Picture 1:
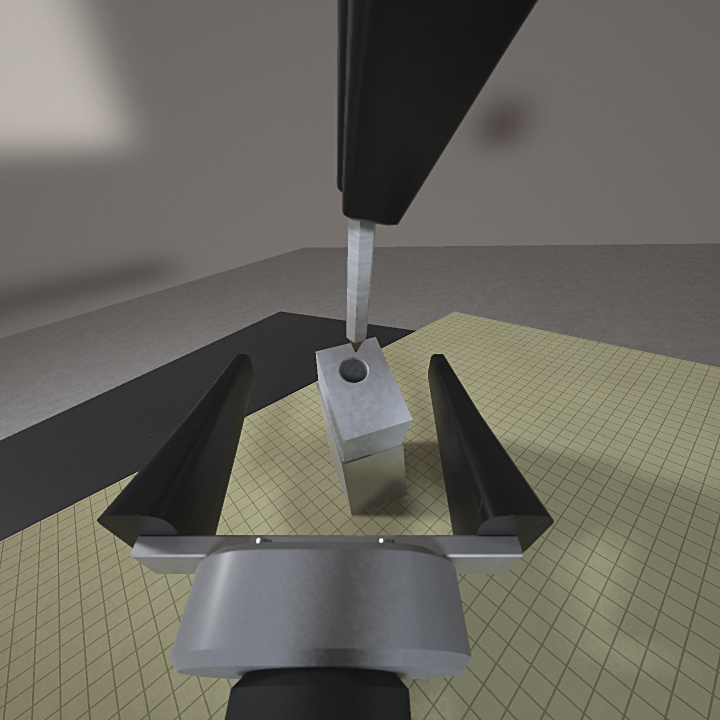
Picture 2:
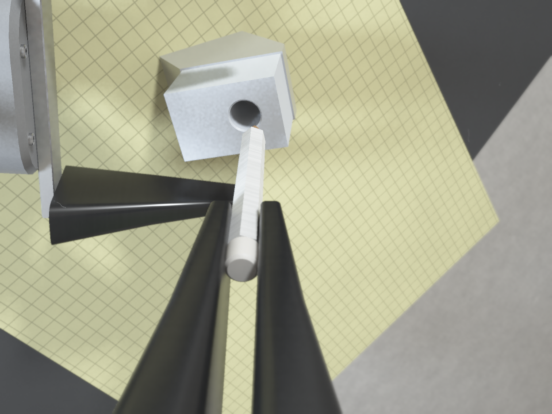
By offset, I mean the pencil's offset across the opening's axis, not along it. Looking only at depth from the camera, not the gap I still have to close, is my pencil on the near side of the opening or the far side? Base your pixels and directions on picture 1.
It's on the far side.
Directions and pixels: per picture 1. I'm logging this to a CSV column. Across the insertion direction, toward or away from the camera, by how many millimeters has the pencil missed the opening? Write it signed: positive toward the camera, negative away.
-5.6
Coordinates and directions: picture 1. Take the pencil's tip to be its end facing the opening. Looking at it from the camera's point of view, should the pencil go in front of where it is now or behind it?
front
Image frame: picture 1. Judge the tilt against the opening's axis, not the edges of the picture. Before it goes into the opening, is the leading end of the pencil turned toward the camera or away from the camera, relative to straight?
toward
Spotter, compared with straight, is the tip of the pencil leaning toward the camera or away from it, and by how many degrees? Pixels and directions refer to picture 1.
Toward the camera, 5°
